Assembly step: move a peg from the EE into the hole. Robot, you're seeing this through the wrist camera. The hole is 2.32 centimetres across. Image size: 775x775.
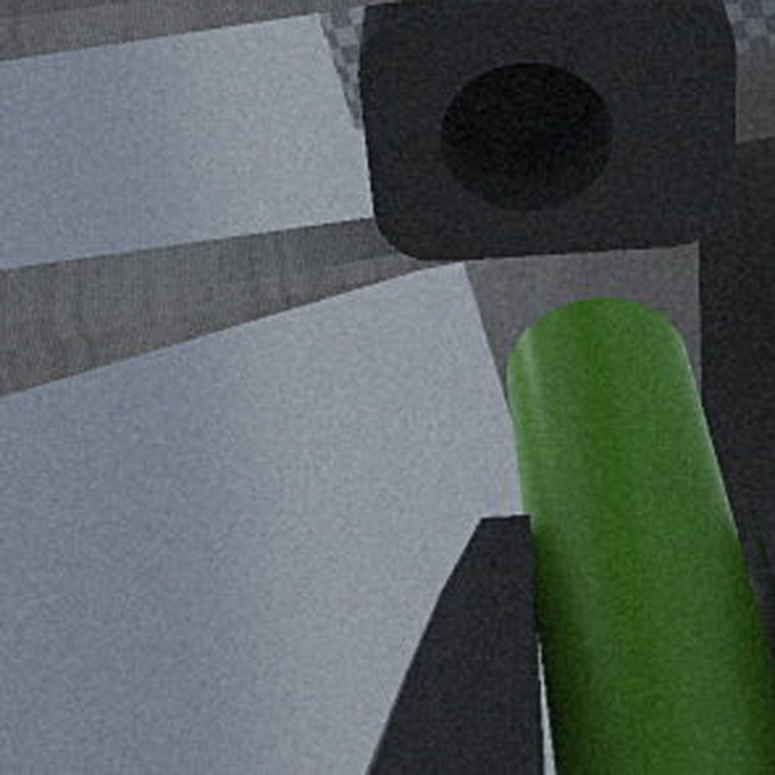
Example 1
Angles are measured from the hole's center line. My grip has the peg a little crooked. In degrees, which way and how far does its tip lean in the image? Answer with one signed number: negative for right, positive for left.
3°
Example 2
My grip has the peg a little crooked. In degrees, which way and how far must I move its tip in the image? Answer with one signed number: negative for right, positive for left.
-3°
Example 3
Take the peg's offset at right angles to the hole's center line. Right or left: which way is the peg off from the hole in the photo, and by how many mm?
Right, 5.6 mm
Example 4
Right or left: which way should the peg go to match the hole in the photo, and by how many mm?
Left, 5.6 mm
